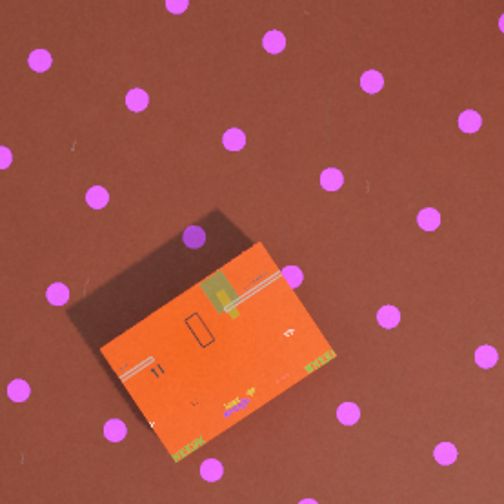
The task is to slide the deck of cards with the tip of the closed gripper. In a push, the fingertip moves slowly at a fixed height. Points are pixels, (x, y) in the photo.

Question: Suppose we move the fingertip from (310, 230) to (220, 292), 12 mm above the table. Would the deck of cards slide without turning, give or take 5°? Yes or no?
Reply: No
